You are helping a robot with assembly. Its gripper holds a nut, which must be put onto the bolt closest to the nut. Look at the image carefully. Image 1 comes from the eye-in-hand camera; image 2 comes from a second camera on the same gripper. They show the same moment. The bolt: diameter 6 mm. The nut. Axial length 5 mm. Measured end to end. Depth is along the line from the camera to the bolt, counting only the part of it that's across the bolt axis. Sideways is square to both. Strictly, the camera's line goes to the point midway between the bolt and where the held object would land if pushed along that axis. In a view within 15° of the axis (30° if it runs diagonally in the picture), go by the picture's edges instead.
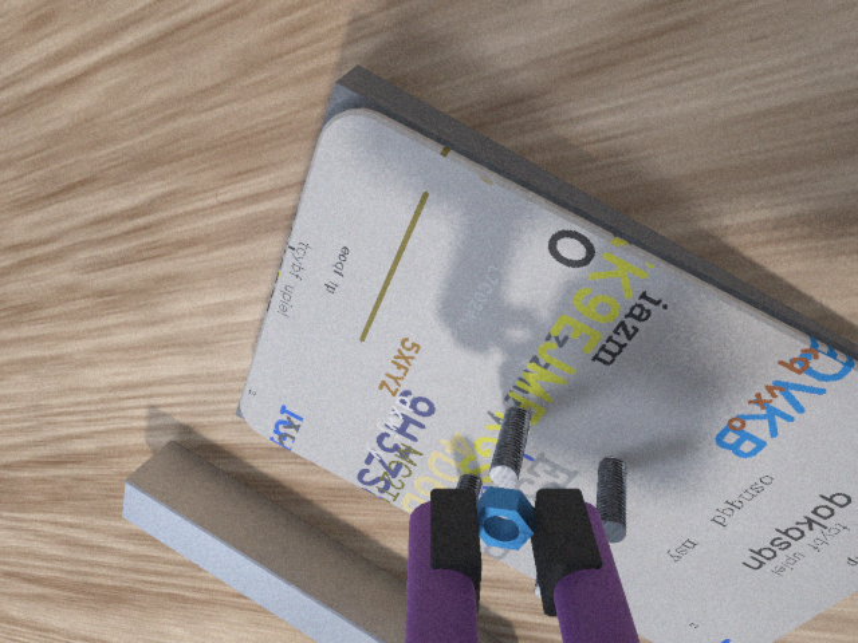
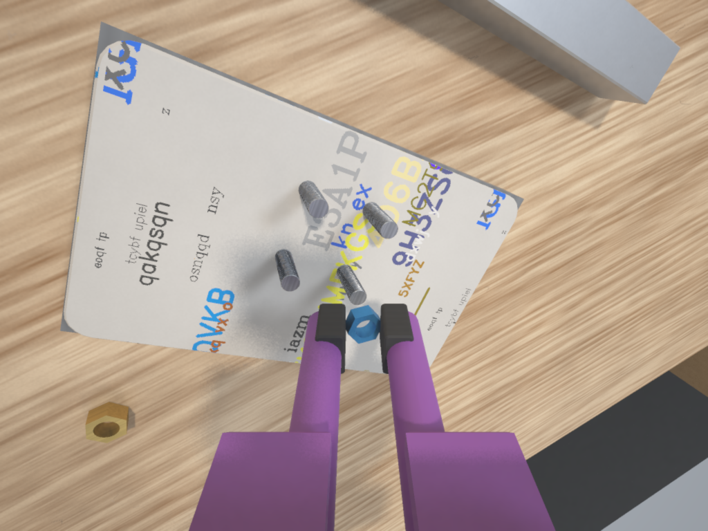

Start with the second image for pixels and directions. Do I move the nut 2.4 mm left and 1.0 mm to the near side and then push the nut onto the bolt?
No. That move goes the wrong way. Shift the nut 2.4 mm right and 1.0 mm to the near side. Then slide it straight on.

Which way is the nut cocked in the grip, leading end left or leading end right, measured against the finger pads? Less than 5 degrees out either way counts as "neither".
Left

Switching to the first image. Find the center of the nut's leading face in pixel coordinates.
[506, 506]

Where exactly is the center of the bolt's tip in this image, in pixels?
[503, 476]

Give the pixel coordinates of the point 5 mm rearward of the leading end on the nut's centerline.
[501, 528]

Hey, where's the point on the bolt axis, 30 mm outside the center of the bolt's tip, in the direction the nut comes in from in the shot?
[469, 617]

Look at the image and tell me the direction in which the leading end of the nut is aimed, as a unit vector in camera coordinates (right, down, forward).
[0.27, -0.50, 0.82]

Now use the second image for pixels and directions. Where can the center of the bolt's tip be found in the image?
[358, 298]

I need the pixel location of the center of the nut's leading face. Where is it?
[360, 319]

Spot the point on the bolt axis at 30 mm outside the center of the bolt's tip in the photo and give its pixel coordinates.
[391, 359]

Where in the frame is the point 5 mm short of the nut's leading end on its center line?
[365, 328]

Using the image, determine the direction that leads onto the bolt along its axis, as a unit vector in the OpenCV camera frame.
[-0.27, -0.46, 0.85]

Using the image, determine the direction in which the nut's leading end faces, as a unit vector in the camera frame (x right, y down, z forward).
[-0.27, -0.46, 0.85]

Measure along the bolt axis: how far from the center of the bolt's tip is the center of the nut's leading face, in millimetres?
8.8 mm

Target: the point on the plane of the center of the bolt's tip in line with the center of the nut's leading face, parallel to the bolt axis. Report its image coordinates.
[353, 303]

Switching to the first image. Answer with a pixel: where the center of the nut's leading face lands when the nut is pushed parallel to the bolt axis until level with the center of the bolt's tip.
[513, 471]

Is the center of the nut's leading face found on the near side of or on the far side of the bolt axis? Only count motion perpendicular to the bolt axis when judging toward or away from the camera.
Near side

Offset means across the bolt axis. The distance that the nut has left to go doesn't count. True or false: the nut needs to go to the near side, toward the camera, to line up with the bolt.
False
